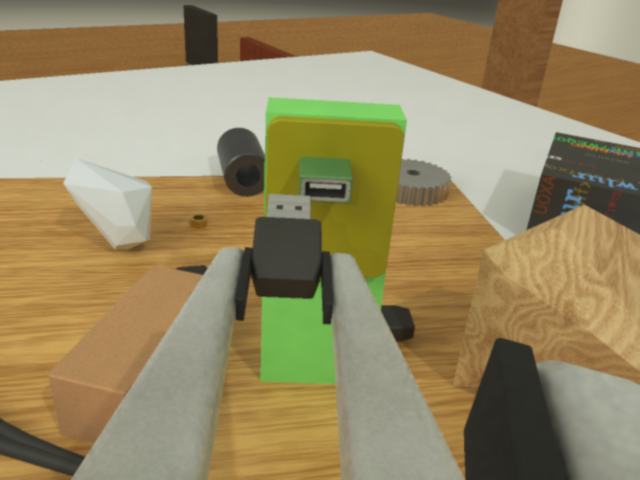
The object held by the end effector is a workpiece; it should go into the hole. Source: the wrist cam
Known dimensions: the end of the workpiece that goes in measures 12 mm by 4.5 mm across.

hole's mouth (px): (325, 189)
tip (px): (289, 200)
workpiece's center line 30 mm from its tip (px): (286, 277)
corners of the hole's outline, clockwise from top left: (305, 181), (346, 183), (345, 198), (304, 196)
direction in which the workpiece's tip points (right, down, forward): [-0.01, -0.70, 0.72]
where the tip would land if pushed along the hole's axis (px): (290, 188)
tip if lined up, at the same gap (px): (326, 202)

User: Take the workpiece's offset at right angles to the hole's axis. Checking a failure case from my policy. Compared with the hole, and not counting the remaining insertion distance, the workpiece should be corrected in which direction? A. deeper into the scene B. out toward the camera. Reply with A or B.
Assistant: A

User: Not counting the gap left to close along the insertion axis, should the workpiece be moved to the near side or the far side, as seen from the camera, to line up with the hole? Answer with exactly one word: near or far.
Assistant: far

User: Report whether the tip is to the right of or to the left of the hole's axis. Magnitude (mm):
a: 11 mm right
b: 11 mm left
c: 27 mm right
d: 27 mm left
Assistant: b

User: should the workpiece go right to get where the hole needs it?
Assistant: yes

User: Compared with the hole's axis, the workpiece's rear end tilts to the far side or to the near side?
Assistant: far side
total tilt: 15 degrees
